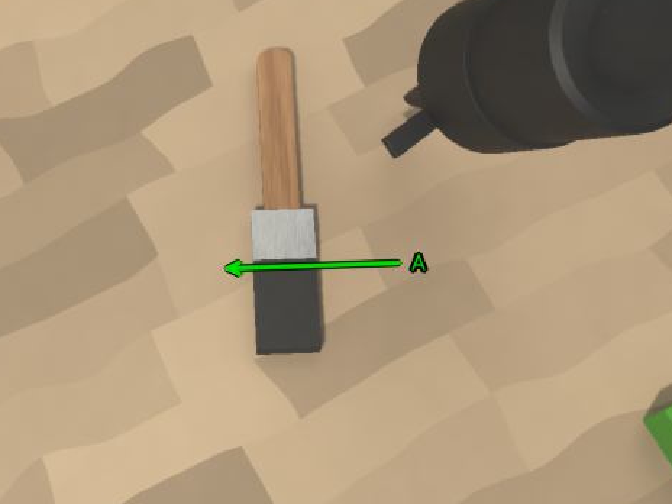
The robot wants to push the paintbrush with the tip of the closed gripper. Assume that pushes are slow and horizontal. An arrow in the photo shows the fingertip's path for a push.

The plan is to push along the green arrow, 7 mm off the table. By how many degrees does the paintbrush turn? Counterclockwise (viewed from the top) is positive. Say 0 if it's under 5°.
-30
